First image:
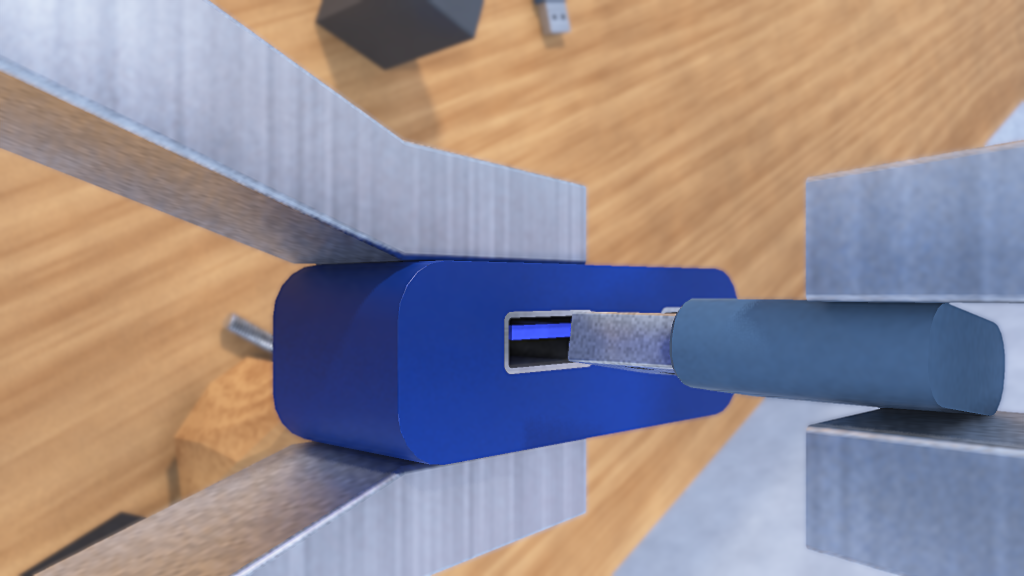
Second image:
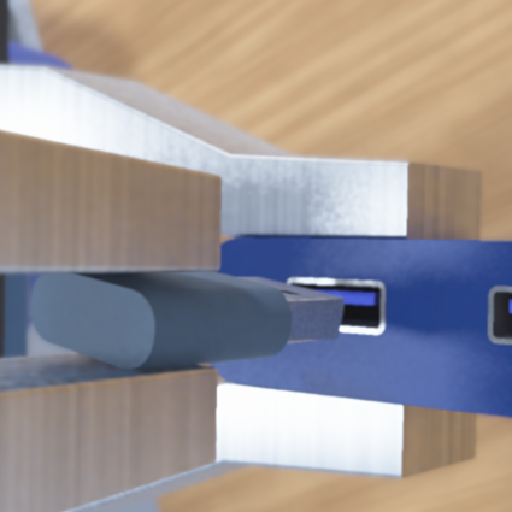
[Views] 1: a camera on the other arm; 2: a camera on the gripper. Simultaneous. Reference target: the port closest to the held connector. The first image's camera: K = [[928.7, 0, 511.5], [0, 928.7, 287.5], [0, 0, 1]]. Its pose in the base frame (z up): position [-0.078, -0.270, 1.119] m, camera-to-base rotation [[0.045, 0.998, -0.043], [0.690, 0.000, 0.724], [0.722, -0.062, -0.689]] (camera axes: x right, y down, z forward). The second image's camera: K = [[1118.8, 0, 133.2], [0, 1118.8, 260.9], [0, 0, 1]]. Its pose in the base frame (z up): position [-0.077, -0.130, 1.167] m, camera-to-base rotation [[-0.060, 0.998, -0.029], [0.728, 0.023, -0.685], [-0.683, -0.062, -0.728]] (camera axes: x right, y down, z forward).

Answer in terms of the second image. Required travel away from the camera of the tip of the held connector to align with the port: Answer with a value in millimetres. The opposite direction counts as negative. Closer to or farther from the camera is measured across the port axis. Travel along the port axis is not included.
0.0
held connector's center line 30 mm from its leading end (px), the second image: [103, 316]
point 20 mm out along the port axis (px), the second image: [223, 310]
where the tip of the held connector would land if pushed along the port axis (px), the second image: [333, 305]
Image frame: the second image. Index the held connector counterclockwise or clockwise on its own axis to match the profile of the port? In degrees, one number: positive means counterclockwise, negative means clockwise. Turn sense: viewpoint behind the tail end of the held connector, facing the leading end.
9
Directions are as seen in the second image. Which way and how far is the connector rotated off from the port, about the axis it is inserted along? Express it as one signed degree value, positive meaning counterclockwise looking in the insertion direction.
-9°
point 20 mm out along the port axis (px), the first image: [729, 349]
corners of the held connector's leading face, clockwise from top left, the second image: [256, 276], [346, 297], [339, 339], [251, 315]
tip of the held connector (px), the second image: [297, 306]
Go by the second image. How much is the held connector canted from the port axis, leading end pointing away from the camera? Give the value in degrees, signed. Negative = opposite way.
0
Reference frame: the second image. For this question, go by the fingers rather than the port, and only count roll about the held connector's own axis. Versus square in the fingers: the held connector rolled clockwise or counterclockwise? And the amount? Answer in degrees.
clockwise, 9°
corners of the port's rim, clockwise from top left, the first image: [507, 317], [590, 314], [590, 361], [507, 368]
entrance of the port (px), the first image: [551, 340]
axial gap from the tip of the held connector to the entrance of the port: 7.3 mm
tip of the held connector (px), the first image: [609, 343]
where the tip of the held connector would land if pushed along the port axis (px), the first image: [551, 340]
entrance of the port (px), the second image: [333, 305]
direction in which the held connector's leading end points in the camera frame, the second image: [0.69, 0.00, 0.73]
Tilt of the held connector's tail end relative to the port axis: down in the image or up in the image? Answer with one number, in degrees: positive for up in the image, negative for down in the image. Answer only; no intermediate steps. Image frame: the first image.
0
